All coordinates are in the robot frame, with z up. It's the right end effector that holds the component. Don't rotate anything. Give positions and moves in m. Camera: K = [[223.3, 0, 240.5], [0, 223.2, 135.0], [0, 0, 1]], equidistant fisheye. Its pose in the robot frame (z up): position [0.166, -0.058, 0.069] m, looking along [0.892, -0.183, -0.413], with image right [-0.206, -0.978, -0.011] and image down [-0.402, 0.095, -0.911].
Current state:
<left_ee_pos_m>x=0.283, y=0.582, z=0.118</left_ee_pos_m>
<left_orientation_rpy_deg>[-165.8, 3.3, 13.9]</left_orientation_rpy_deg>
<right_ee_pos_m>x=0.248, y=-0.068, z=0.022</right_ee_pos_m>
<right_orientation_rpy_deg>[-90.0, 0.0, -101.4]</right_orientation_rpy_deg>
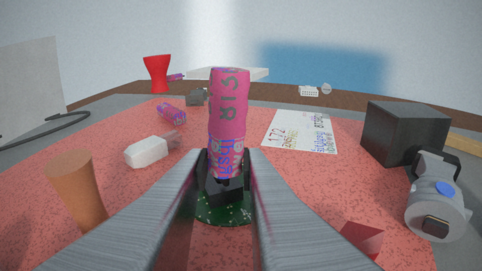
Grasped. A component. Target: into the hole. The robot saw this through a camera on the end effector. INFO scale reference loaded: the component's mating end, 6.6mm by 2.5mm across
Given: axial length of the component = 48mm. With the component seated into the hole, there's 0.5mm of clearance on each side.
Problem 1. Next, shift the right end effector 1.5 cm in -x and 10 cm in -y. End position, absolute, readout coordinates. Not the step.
x=0.233, y=-0.168, z=0.022
